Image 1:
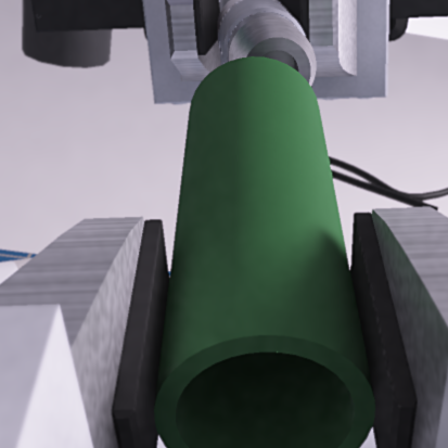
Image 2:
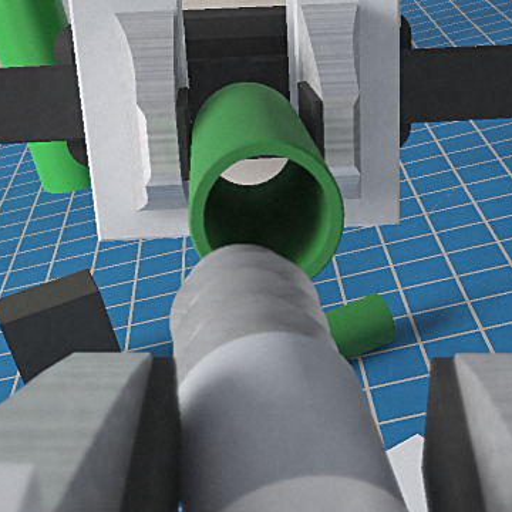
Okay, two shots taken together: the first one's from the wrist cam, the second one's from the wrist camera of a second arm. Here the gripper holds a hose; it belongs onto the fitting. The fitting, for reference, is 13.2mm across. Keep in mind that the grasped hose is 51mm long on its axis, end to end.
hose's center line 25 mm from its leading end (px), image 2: [255, 173]

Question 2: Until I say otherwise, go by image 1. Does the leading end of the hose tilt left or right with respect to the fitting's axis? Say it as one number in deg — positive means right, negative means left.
3.7
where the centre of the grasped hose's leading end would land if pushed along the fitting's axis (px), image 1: [244, 87]

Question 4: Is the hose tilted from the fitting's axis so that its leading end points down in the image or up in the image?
up

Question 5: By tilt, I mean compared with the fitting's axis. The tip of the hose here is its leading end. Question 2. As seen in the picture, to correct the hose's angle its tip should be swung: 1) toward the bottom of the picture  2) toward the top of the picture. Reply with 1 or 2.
1
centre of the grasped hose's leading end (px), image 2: [267, 219]
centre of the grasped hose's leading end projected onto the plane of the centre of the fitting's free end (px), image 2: [295, 310]

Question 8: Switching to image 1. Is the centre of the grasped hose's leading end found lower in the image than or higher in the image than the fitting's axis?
lower

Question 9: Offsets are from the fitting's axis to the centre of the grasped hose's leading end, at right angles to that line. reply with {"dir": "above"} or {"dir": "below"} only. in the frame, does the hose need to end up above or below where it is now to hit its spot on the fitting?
{"dir": "above"}
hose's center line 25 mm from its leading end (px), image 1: [258, 226]
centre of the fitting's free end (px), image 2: [240, 296]
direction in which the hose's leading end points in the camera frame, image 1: [-0.04, -0.60, 0.80]
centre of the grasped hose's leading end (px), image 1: [254, 118]
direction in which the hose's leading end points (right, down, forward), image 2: [0.10, 0.42, -0.90]
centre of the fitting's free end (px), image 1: [277, 72]

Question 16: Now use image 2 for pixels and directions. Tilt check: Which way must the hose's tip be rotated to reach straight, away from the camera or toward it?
The tip must be rotated 12.4° away from the camera.

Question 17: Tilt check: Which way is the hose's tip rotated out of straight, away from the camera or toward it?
The tip is rotated 12.4° toward the camera.

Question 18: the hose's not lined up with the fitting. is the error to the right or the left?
to the right

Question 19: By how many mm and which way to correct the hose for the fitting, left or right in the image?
4.5 mm left

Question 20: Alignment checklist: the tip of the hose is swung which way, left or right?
left

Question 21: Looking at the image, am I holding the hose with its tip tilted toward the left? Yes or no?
Yes
